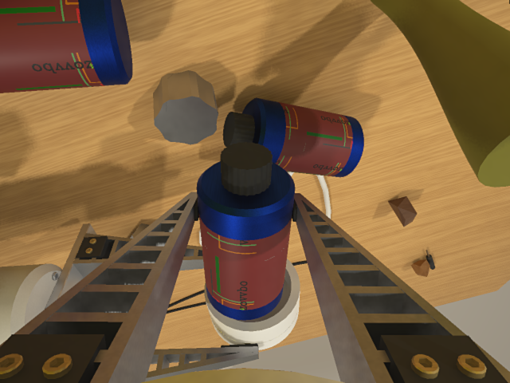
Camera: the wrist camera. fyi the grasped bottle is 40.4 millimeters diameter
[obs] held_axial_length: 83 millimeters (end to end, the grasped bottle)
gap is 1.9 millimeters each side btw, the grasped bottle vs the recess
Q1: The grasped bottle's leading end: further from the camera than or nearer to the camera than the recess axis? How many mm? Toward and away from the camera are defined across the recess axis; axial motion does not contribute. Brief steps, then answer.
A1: Leading end at (244, 288), recess at (251, 284)
Gap along the axis ≈ 7.6 mm
Pushed straight in, it lands at (245, 295)
Its miss has a component of 10.0 px nearer to the camera
Scale that way ≈ 1.61 px/mm
Offset = 10.0 / 1.61 = 6.2 mm
Final answer: 6.2 mm nearer
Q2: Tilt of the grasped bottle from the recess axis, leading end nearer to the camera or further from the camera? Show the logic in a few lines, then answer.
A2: If it were straight, the grasped bottle would be seen about 31° from end-on
It's seen about 37° from end-on
Its tail end leans 37 - 31 = 6° further from the camera, so its leading end points nearer to the camera
Final answer: Nearer
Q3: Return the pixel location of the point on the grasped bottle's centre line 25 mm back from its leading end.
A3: (245, 256)
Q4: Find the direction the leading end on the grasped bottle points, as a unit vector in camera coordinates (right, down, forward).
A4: [-0.03, 0.79, 0.61]
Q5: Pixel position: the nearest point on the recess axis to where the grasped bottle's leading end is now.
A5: (250, 277)
